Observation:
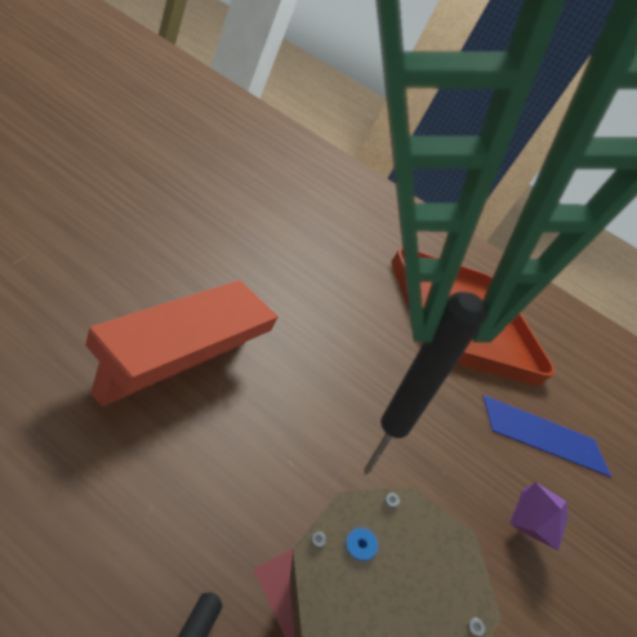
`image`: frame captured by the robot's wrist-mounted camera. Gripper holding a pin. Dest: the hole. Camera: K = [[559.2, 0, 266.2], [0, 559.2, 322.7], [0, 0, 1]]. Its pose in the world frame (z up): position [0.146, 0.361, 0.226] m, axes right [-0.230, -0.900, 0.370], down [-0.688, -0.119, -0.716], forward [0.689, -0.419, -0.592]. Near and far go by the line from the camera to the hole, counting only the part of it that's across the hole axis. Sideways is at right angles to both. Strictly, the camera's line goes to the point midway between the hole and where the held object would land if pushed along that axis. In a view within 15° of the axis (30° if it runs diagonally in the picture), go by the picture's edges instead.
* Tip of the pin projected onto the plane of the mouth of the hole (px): (360, 487)
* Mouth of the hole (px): (362, 543)
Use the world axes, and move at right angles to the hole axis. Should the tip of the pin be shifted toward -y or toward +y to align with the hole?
+y
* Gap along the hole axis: 12.2 mm
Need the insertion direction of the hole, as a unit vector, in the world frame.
[0.11, -0.40, -0.91]
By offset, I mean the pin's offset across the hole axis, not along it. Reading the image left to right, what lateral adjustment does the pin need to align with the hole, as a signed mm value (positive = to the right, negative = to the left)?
+7.7 mm
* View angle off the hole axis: 19°
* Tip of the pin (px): (364, 474)
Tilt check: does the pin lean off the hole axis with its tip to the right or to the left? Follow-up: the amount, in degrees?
Left, 6°
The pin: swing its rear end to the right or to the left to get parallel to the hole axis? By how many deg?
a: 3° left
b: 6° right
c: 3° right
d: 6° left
d
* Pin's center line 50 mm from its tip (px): (404, 409)
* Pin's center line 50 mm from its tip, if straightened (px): (386, 407)
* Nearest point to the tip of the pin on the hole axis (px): (366, 532)
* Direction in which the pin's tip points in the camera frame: [-0.11, 0.61, 0.78]
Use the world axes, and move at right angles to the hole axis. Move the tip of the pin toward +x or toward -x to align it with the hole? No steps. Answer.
-x
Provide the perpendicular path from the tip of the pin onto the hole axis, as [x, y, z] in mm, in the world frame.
[-20.6, 5.2, -4.7]
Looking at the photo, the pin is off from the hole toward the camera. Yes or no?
No
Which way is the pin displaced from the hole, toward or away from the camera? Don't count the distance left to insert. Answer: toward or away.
away
